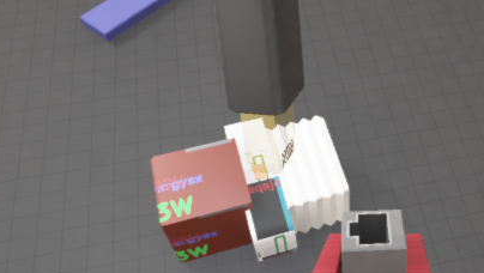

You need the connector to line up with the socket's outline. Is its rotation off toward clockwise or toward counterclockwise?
It's off toward clockwise.
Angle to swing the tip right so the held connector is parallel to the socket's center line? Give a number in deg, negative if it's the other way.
0
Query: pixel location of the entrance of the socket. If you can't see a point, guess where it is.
(373, 228)
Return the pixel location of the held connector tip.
(274, 159)
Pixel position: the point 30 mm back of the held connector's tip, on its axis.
(260, 29)
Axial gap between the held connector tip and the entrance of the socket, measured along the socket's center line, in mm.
20 mm
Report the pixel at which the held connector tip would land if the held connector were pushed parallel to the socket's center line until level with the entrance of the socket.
(282, 232)
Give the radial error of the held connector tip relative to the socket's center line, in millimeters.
22 mm
